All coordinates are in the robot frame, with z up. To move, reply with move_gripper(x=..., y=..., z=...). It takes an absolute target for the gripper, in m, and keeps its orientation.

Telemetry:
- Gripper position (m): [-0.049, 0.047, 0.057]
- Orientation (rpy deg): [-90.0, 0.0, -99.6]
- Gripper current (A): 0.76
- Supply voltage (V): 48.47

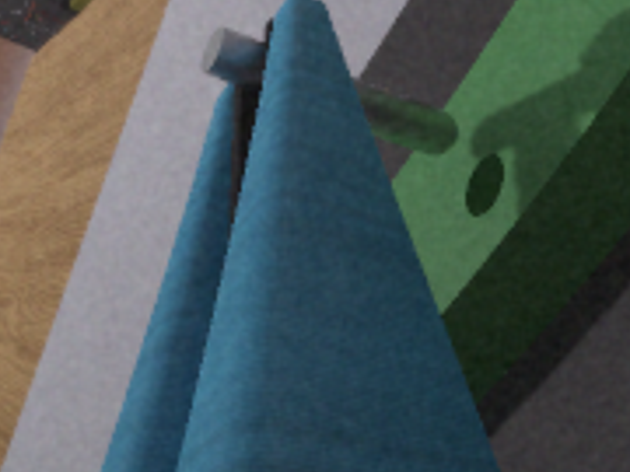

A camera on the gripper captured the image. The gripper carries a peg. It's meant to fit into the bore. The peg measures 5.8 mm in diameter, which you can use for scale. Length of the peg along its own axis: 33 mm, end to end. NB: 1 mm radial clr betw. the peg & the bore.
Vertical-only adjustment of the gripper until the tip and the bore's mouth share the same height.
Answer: move_gripper(x=-0.049, y=0.047, z=0.055)
